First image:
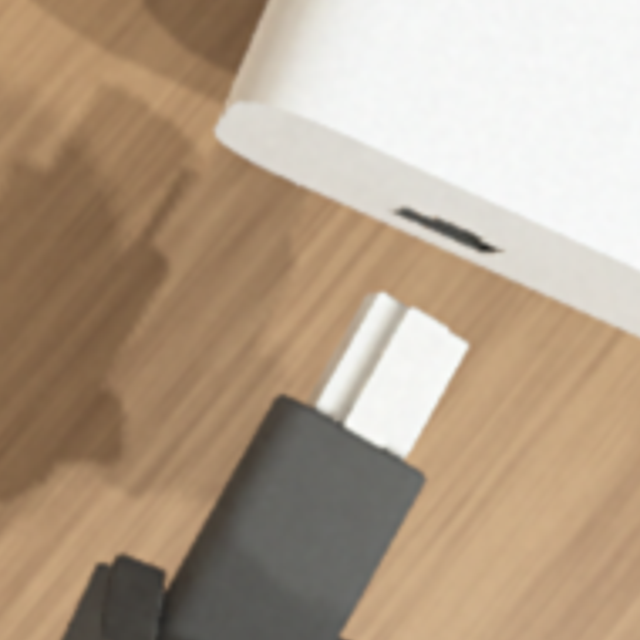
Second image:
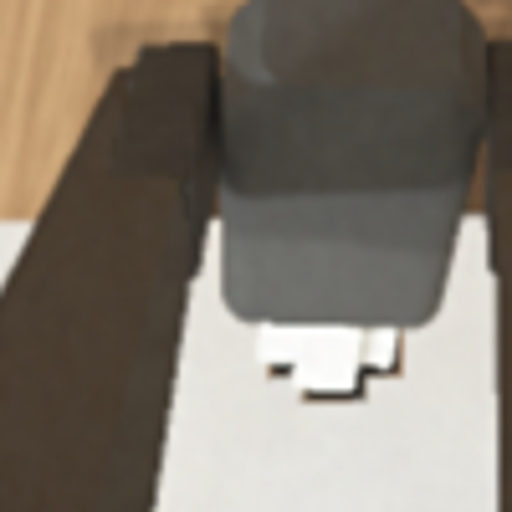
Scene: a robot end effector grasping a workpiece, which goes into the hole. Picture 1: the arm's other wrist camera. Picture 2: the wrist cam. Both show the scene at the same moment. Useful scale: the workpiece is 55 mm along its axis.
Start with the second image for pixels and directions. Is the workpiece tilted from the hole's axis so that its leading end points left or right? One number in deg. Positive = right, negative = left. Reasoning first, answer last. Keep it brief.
Leading end at (325, 326)
50 mm back along its center line: (357, 64)
If it were straight, that would be at (268, 64)
The difference has a component of 87.1 px right
At about 14.4 px/mm, that's 87.1 / 14.4 = 6.0 mm
Its back end leans asin(6.0 / 50) = 7° that way, so its leading end points left
Final answer: -7
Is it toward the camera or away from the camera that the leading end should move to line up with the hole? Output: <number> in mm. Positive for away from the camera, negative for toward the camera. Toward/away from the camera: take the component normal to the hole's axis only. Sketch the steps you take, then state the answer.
The second image: leading end at (325, 326), hole at (336, 337)
The first image: leading end at (417, 317), hole at (446, 231)
Let g be the gap along the axis, d the offset away from the second image's camera, and s the offset to the right in the second image
s ≈ -0.8 mm
In the second image it looks 1.1 mm out along the axis: 0.35 g + 0.94 d + 0.01 s = 1.1
In the first image it looks 10.3 mm out along the axis: 0.98 g + 0.18 d = 10.3
Solving: g = 11.0 mm, d = -2.9 mm
Final answer: +2.9
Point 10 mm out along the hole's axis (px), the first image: (413, 310)
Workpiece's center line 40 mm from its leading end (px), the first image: (242, 629)
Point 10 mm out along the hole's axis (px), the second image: (328, 297)
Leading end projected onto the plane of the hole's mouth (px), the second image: (335, 369)
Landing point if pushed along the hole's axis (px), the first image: (454, 229)
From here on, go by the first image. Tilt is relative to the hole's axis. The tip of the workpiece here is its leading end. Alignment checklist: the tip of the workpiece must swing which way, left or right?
left
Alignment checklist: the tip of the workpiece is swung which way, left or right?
right
